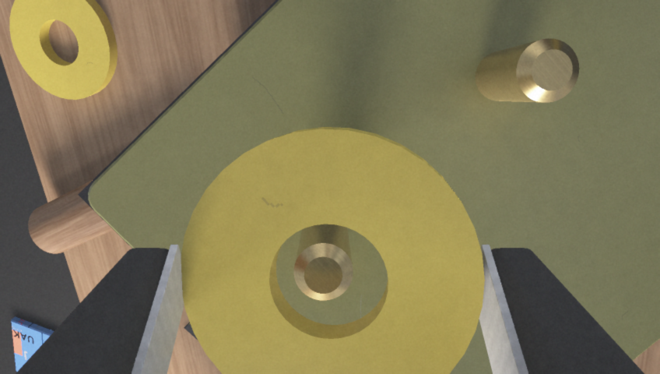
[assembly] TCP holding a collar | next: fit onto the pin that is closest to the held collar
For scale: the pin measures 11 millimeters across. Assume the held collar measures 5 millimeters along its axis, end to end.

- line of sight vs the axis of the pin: 18°
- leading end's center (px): [331, 271]
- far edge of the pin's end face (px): [323, 293]
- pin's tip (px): [323, 275]
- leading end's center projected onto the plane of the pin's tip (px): [331, 253]

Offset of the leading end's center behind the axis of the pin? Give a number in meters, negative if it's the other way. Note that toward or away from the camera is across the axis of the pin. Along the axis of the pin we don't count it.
-0.0042

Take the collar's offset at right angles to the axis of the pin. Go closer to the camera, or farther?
Farther.

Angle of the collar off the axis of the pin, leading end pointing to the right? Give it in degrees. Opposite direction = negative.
6

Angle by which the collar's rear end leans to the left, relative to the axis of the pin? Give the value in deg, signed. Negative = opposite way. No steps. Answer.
6
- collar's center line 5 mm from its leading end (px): [328, 281]
